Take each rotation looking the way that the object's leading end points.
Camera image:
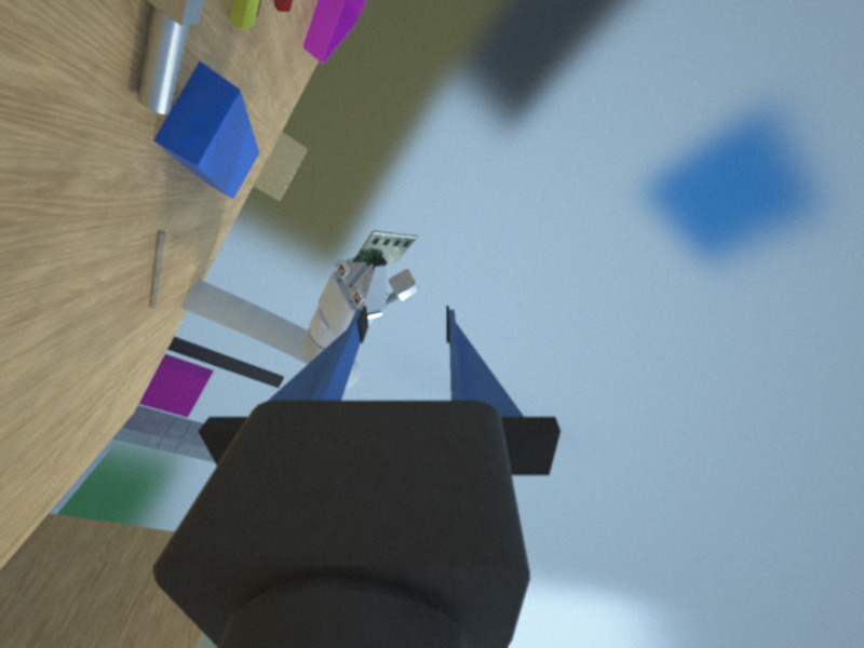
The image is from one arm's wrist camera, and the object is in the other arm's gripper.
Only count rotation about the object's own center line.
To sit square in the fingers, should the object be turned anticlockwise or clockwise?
clockwise
